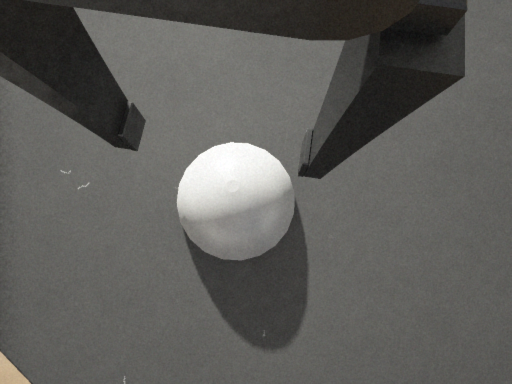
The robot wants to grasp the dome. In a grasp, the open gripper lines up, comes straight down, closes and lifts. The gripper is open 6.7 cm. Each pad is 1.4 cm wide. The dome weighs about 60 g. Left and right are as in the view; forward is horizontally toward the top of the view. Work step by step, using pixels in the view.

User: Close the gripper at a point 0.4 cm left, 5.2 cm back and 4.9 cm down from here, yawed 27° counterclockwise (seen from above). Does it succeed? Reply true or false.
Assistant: Open fingertips: (157, 296) and (279, 255)
Their height above the table: 2.3 cm
Way in: clear.
Between the pads: nothing. They close 0.5 cm to the side of it.
Answer: false
